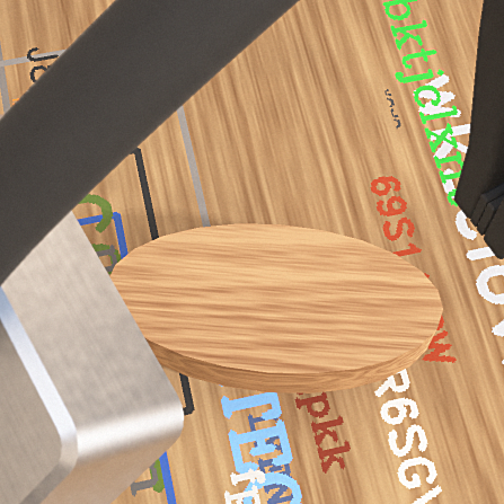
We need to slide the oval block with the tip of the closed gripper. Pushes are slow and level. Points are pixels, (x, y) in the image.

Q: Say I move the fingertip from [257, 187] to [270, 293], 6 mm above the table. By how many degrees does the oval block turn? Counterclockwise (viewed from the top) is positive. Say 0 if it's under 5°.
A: 0
